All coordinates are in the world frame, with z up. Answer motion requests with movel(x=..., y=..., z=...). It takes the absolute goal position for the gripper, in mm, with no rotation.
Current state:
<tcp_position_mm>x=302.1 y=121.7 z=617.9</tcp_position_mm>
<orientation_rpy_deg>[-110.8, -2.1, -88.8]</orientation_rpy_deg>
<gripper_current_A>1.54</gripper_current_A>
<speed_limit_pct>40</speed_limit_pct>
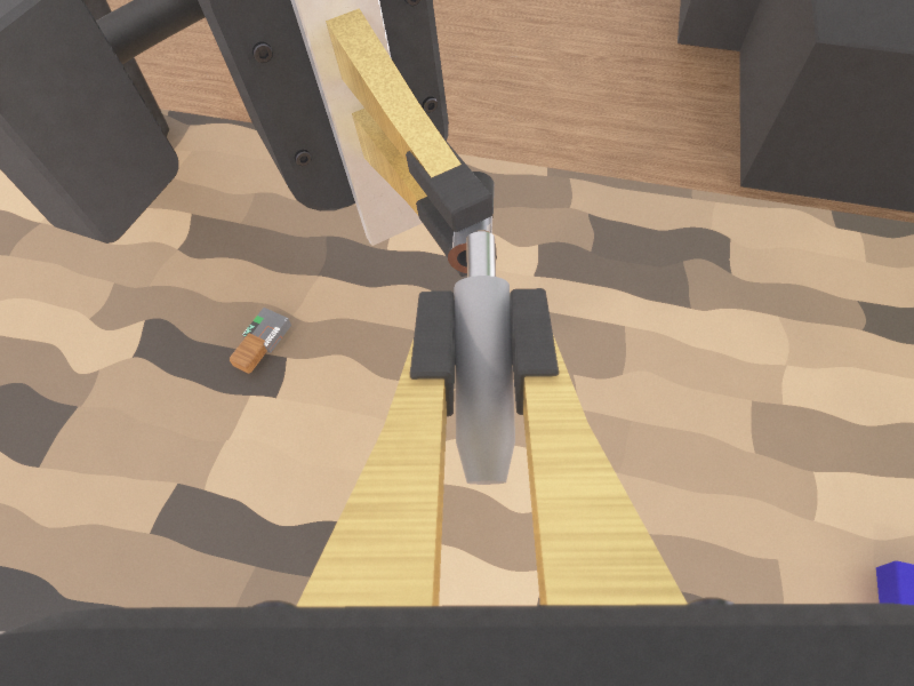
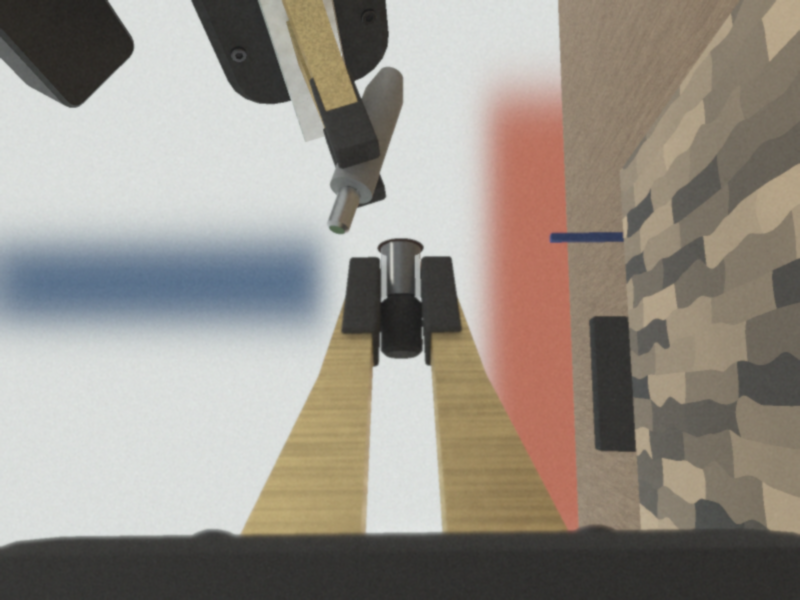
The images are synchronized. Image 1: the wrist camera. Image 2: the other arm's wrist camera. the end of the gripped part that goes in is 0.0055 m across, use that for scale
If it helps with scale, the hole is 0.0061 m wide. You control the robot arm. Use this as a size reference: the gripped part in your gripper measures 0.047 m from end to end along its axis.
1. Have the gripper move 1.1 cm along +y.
movel(x=302.1, y=132.7, z=617.9)
